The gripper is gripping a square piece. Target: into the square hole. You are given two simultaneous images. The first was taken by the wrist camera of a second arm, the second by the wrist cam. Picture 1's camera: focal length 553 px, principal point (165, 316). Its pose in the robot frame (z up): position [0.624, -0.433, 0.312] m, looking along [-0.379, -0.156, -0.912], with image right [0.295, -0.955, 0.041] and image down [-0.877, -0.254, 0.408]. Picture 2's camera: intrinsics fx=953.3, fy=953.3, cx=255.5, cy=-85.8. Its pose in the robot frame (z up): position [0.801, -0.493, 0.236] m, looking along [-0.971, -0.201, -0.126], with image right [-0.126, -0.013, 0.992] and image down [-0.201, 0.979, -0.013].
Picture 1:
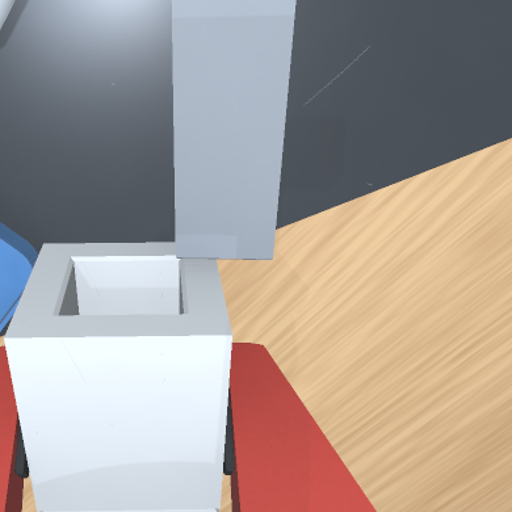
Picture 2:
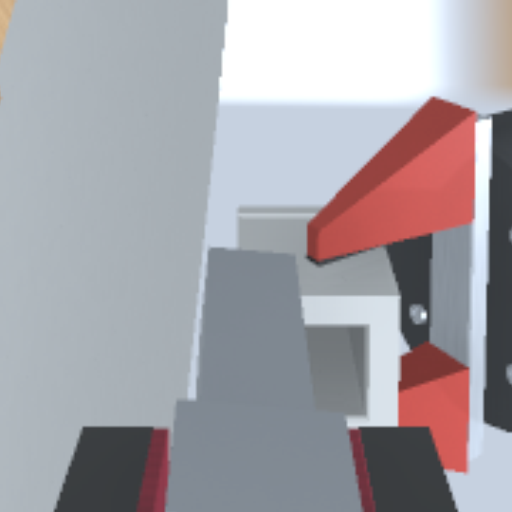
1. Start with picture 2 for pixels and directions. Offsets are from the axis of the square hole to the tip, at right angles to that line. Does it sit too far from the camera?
No.
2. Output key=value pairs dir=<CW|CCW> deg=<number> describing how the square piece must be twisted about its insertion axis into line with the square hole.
dir=CCW deg=6
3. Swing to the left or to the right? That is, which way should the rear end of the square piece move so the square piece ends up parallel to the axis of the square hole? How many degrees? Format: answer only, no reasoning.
1° left
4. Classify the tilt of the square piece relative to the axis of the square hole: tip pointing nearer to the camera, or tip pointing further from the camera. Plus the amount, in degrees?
1° nearer
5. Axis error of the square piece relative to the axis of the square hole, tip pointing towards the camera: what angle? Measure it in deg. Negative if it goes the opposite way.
1
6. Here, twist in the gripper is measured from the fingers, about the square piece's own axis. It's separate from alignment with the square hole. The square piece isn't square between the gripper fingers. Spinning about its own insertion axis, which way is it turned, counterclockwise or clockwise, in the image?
clockwise
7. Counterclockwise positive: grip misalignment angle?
-6°
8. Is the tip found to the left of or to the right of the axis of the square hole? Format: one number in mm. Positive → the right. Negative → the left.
-13.1
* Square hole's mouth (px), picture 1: (123, 282)
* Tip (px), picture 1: (223, 239)
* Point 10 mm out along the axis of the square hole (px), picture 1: (121, 228)
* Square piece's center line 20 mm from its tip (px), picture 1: (227, 134)
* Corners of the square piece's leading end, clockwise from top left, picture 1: (181, 221), (266, 222), (272, 261), (175, 259)
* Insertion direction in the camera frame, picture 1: [0.01, 0.85, 0.53]
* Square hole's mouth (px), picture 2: (317, 373)
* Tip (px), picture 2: (247, 290)
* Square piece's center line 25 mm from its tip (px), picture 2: (249, 363)
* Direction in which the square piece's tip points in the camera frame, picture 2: [-0.02, -0.12, 0.99]
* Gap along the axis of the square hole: 1.5 mm
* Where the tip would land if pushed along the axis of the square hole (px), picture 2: (247, 286)
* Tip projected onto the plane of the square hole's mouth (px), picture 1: (223, 246)
